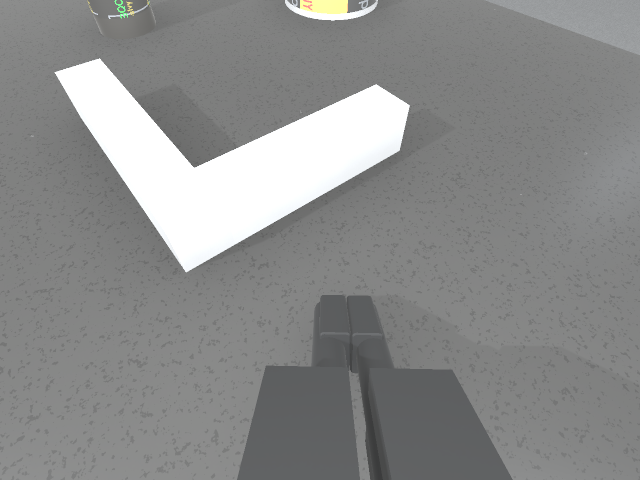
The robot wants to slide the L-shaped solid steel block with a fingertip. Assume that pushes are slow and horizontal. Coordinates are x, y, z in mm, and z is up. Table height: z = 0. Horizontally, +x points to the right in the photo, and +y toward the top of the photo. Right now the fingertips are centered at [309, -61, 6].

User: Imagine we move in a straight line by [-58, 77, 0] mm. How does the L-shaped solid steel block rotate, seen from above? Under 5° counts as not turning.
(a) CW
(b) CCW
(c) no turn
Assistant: c

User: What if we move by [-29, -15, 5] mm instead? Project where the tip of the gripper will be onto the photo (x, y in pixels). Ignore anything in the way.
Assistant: [268, 344]

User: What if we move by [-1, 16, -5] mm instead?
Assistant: [340, 283]

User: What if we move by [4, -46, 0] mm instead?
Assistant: [362, 441]

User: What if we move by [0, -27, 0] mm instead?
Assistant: [348, 381]
